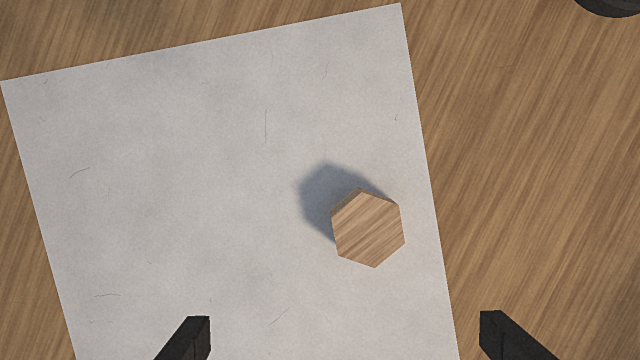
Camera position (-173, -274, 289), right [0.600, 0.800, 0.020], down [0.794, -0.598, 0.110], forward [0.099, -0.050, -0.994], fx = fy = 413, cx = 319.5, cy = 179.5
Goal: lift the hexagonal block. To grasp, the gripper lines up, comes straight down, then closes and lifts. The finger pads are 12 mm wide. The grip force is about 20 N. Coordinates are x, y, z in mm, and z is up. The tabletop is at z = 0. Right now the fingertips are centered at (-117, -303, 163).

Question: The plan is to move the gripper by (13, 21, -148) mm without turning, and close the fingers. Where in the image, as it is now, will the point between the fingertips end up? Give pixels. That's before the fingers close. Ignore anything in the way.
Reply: (363, 223)

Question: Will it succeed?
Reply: Yes.

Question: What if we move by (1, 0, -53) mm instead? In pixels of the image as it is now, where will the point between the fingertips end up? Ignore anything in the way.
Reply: (337, 276)

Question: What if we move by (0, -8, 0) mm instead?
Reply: (325, 345)

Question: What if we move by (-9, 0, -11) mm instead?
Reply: (327, 294)

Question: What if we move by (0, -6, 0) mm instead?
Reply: (331, 340)

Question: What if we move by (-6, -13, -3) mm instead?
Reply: (302, 336)

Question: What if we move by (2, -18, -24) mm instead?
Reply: (306, 331)
